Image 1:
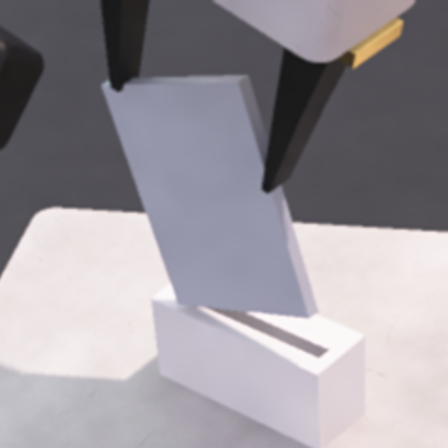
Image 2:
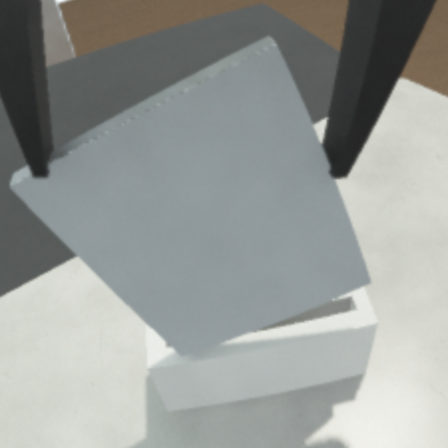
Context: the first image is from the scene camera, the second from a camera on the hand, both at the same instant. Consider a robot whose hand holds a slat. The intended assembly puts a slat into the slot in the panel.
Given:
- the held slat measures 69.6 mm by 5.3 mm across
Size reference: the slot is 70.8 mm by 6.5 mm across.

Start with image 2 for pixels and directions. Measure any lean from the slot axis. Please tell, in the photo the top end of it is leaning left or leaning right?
left
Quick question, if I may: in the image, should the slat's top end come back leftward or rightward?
It should come back 17° rightward.
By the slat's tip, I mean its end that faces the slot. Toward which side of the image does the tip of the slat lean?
Right
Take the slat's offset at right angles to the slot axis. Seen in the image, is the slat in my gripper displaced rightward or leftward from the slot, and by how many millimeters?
Rightward, 4.1 mm
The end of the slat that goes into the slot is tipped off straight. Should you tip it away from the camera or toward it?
toward
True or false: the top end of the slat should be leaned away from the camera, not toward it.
True
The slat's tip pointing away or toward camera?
away
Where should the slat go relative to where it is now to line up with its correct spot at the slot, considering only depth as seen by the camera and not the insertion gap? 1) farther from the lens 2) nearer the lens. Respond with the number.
1
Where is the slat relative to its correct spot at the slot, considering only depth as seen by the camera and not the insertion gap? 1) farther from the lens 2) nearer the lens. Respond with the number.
2
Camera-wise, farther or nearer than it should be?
Nearer
